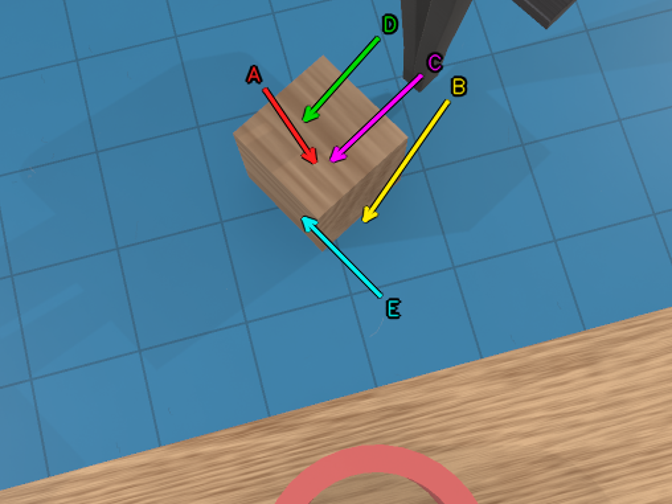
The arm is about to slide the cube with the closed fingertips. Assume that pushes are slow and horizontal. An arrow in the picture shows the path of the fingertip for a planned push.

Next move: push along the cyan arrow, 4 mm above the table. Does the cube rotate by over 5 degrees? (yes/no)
yes
